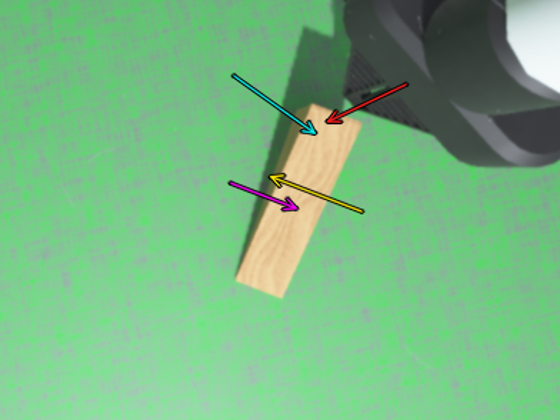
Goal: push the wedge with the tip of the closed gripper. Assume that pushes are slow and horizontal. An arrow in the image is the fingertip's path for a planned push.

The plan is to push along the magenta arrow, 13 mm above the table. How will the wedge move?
It slides, and turns counterclockwise by about 30° (seen from above).
